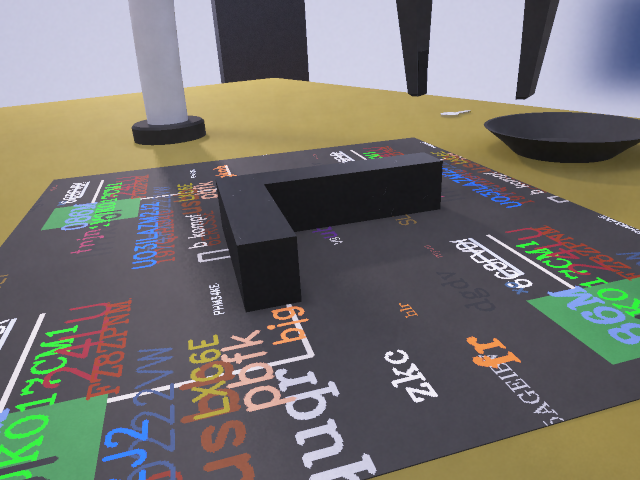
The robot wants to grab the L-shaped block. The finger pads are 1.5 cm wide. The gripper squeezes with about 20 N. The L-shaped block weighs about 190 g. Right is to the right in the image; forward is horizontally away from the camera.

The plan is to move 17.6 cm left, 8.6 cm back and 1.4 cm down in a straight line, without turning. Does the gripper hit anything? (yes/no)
no
